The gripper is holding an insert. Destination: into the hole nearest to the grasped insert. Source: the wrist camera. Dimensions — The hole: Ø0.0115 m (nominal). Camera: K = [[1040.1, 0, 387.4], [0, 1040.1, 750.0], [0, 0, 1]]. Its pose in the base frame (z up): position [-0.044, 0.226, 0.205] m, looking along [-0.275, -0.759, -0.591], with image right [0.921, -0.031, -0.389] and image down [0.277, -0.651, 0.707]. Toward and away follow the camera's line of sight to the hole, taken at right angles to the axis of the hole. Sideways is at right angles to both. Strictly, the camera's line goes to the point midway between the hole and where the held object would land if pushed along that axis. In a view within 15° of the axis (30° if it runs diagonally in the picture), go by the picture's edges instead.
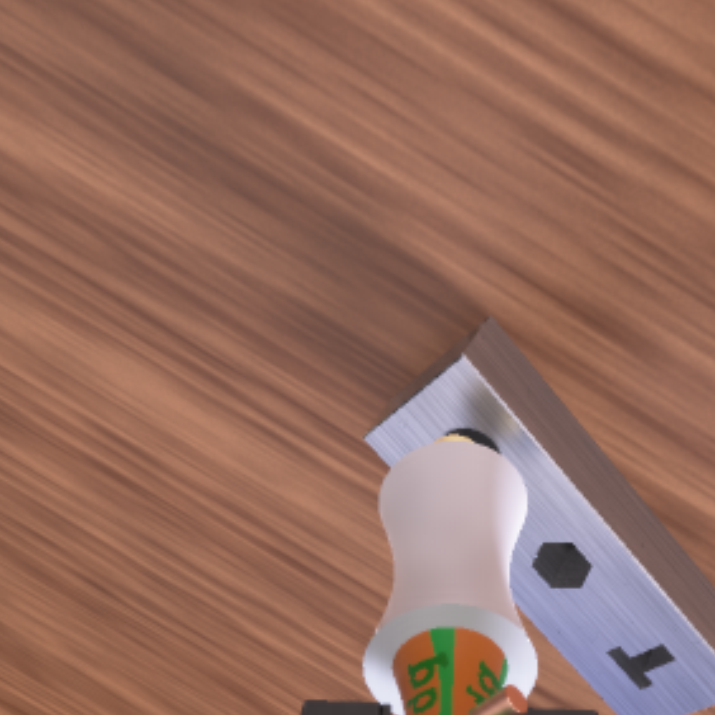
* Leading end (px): (453, 461)

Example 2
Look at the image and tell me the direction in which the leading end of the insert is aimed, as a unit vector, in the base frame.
[-0.34, -0.01, -0.94]
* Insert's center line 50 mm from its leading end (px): (449, 682)

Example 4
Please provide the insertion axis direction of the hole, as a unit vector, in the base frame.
[0.00, 0.00, -1.00]
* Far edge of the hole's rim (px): (453, 483)
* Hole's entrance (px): (468, 460)

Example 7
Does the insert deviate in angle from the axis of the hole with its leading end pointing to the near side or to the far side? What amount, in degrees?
Far side, 9 degrees

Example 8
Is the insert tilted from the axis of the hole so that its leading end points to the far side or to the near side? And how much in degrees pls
Far side, 9 degrees
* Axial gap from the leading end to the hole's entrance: 7.3 mm

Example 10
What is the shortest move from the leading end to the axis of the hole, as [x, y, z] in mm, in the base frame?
[0.1, -4.5, 0.0]

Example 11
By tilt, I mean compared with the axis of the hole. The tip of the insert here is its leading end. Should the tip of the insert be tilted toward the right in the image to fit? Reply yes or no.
yes
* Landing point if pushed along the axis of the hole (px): (469, 437)

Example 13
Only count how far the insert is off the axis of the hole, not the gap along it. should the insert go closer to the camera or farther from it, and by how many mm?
farther from the camera, 4.0 mm

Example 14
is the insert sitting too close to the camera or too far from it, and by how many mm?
too close to the camera, 4.0 mm
